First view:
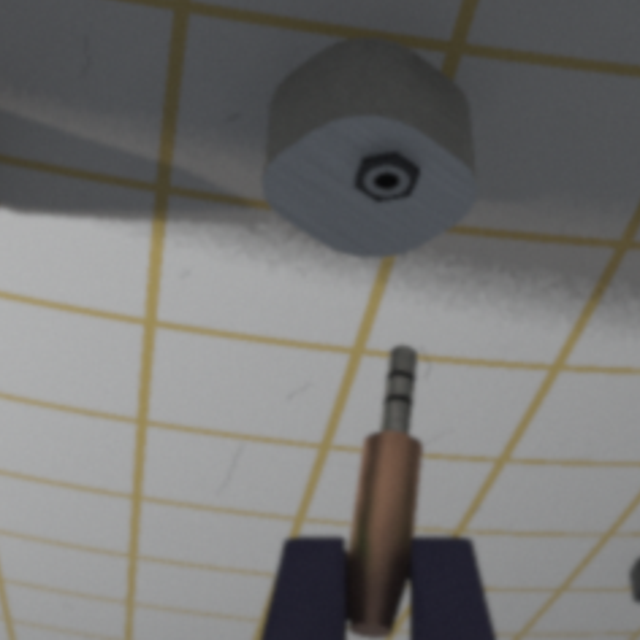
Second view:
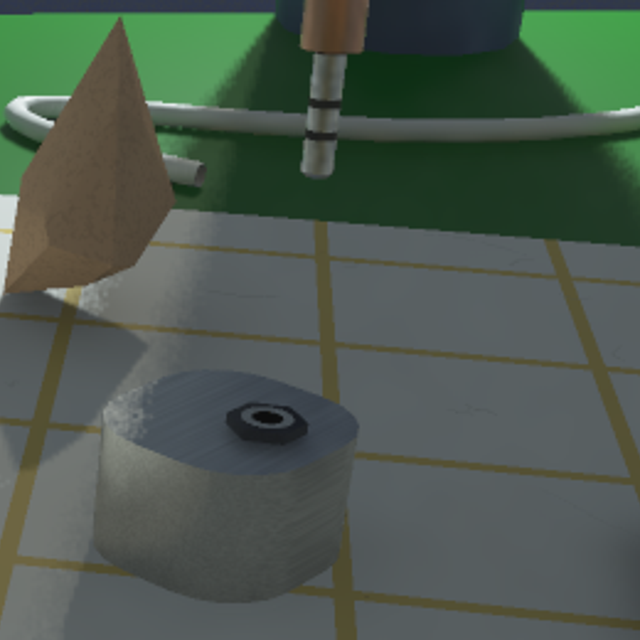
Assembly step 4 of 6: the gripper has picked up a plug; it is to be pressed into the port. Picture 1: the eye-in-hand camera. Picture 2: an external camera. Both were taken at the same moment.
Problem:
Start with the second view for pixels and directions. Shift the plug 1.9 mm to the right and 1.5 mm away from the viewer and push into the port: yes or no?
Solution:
No. That move goes the wrong way. Swing the plug's back end 6.0° toward the viewer, pivoting on its tip. Shift the plug 1.9 mm to the left and 1.5 mm away from the viewer. Then guide it straight in.
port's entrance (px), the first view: (386, 181)
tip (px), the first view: (404, 350)
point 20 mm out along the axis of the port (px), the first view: (387, 290)
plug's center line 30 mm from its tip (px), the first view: (378, 566)
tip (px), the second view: (316, 176)
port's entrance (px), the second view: (267, 417)
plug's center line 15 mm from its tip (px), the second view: (332, 39)
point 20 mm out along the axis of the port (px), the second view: (288, 260)
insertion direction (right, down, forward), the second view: [-0.03, 0.87, 0.49]
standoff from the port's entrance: 30.6 mm
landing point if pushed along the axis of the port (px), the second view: (282, 424)
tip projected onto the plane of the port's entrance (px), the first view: (400, 174)

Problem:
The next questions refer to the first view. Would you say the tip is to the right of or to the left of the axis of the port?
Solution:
right

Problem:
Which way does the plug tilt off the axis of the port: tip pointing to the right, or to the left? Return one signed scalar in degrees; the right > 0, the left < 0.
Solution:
6.0

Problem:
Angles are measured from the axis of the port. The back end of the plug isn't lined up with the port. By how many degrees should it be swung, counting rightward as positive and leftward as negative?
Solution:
+6.0°

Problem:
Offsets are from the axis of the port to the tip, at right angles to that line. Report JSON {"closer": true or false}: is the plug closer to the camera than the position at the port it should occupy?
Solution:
{"closer": true}
